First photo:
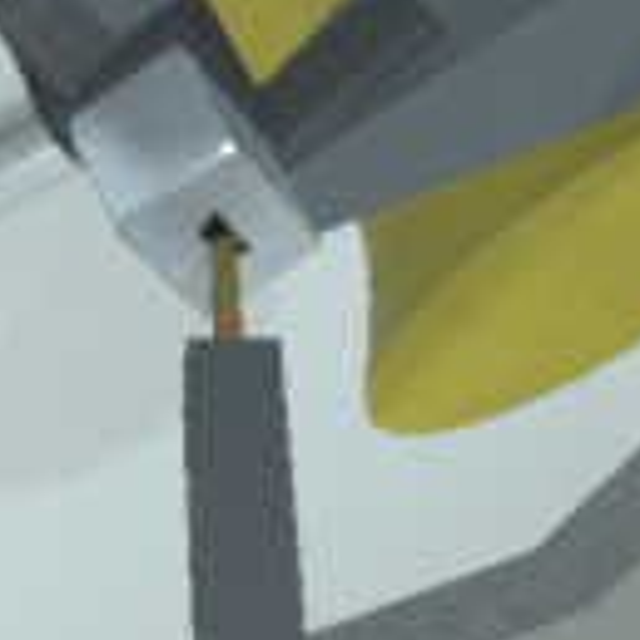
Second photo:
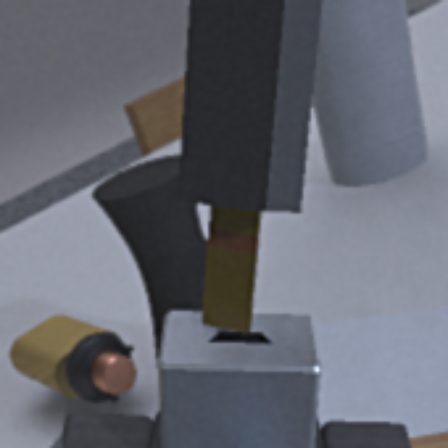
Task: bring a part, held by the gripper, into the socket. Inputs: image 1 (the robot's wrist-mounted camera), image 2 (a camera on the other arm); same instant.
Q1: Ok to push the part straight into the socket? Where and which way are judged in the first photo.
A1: No. Tilt the part's back end 17 deg to the right, pivoting on its tip. Twist it 32 deg anticlockwise, as seen from its back end. Shift the part 0.6 mm to the right and 1.1 mm toward the viewer. Then push it straight in.
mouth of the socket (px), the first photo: [222, 239]
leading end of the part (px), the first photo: [222, 256]
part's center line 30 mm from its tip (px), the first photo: [245, 604]
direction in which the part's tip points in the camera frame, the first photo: [-0.10, -0.79, 0.61]
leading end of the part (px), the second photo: [230, 328]
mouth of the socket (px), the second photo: [240, 337]
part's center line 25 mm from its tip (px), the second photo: [252, 46]
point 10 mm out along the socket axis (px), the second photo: [243, 237]
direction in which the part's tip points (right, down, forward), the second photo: [-0.09, 0.96, 0.26]
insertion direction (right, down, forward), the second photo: [-0.05, 0.84, 0.54]
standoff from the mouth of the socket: 0.5 mm
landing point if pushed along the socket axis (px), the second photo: [229, 333]
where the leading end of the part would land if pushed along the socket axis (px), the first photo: [220, 251]
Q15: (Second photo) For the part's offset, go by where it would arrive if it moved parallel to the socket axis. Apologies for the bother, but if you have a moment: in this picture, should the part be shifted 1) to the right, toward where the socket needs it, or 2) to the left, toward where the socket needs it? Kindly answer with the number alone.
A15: 1
